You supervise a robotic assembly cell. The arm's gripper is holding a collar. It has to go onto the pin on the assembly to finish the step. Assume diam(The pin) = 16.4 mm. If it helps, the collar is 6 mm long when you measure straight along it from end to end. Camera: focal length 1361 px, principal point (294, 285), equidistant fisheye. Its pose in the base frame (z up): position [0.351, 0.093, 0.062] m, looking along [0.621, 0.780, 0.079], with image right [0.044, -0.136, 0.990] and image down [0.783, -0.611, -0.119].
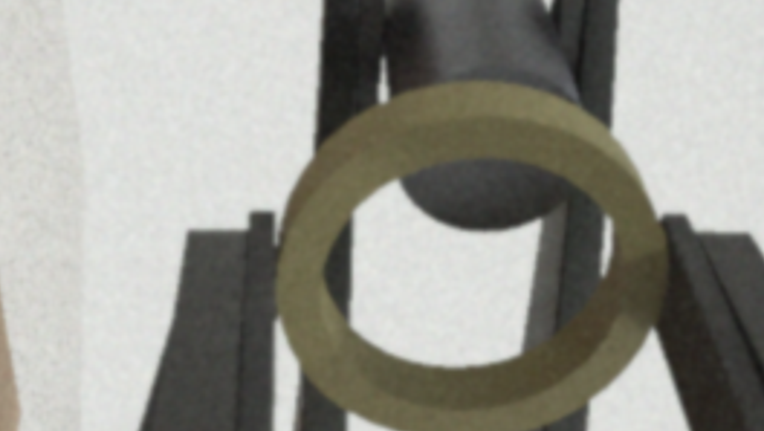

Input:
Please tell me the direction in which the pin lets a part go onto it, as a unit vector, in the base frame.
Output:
[0.00, 0.99, 0.14]
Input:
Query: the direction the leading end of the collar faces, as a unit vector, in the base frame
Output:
[0.06, 0.99, 0.13]
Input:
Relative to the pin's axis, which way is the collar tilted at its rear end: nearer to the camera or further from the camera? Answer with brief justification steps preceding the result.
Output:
If it were straight, the collar would be seen about 37° from end-on
It's seen about 34° from end-on
Its rear end leans 37 - 34 = 3° nearer to the camera, so its leading end points further from the camera
Answer: nearer
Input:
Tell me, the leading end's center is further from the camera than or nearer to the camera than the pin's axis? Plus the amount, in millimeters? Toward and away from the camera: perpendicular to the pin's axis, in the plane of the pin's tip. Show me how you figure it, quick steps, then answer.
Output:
Leading end at (466, 249), pin at (492, 153)
Gap along the axis ≈ 7.8 mm
Pushed straight on, it lands at (457, 194)
Its miss has a component of 34.2 px further from the camera
Scale that way ≈ 9.91 px/mm
Offset = 34.2 / 9.91 = 3.5 mm
Answer: further, 3.5 mm
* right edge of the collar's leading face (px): (650, 214)
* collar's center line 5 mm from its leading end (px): (473, 285)
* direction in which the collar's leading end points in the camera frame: [0.00, -0.57, 0.82]
